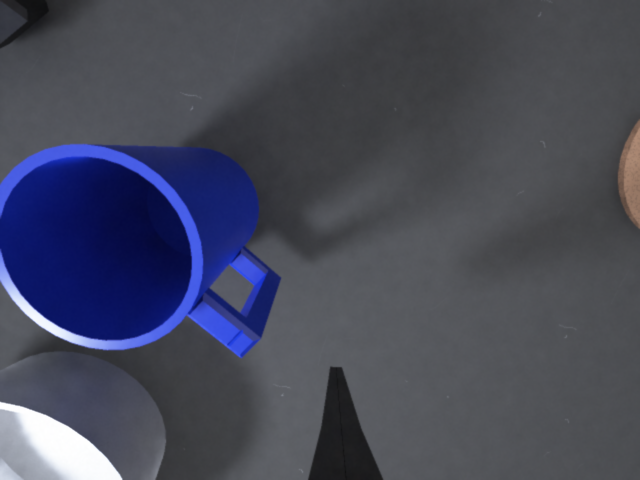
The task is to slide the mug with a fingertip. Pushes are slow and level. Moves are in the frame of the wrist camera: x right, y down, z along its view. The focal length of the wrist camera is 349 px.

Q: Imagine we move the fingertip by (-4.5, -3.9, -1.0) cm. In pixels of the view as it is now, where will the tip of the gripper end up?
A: (236, 299)

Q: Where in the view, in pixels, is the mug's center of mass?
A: (181, 230)

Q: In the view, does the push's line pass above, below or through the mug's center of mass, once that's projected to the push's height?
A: Through it

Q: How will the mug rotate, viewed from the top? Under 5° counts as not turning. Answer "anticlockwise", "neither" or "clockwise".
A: neither

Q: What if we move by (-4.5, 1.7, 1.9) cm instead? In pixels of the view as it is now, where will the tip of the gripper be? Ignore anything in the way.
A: (248, 395)

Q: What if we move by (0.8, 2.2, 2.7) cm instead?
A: (348, 398)

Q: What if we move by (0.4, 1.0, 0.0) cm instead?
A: (343, 400)
